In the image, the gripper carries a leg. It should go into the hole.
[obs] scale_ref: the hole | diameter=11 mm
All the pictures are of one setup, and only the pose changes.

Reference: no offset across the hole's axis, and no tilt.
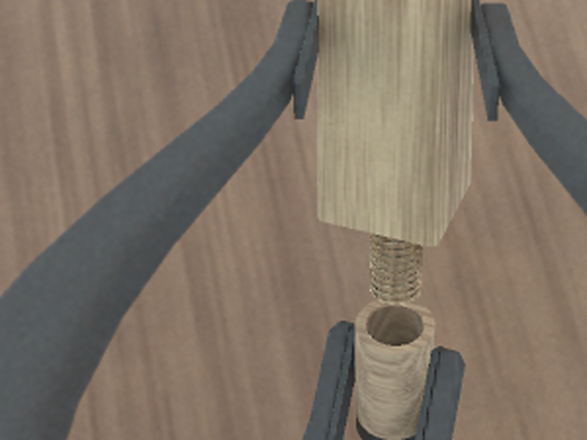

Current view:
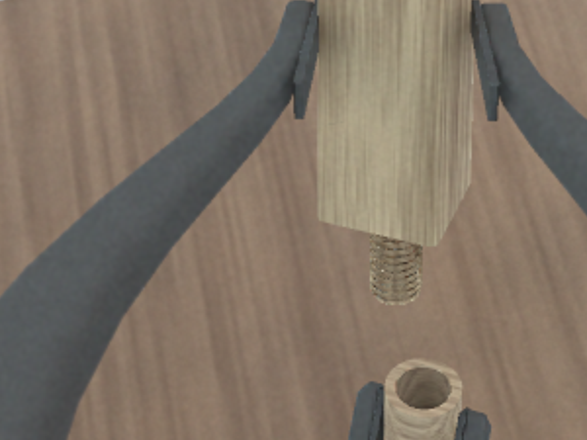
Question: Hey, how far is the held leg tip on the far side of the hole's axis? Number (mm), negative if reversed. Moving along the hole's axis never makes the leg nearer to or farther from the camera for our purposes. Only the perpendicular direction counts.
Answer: 0
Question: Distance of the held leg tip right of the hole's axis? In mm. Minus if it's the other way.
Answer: -6

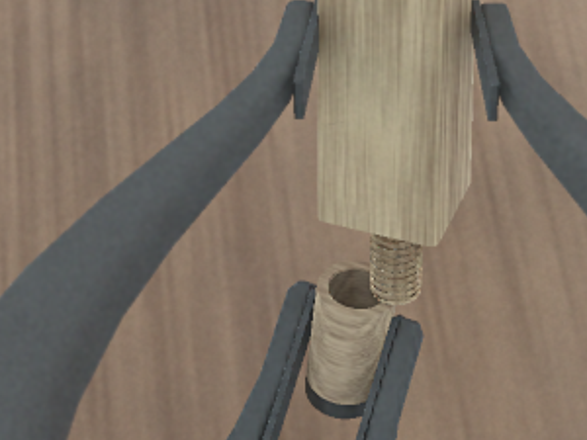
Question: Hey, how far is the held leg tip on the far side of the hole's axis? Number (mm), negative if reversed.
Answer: 1
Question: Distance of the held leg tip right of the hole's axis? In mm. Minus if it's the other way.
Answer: 7

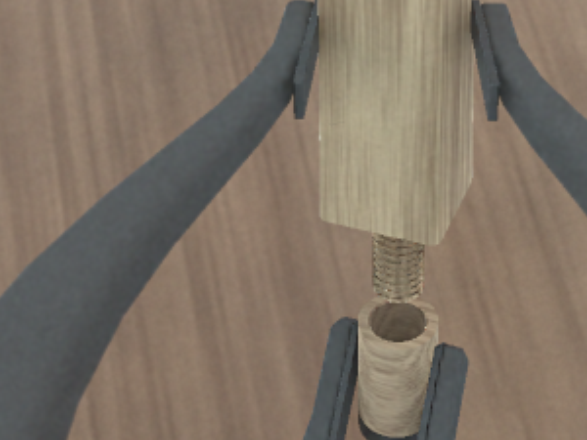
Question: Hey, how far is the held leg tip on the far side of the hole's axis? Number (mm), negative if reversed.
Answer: 2
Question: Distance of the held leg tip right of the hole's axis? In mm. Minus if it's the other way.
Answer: 0

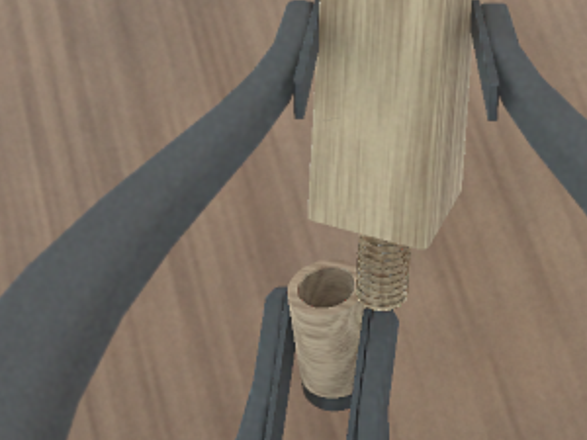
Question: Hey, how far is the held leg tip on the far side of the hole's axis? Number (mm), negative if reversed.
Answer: -7
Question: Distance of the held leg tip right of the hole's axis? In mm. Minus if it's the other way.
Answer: 10
